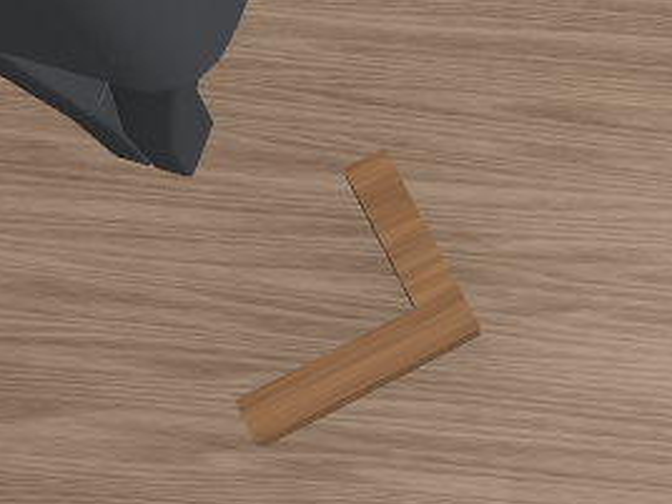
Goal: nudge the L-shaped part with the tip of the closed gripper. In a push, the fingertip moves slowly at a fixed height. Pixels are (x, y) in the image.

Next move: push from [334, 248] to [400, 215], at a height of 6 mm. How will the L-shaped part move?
It slides, and turns clockwise by about 20° (seen from above).
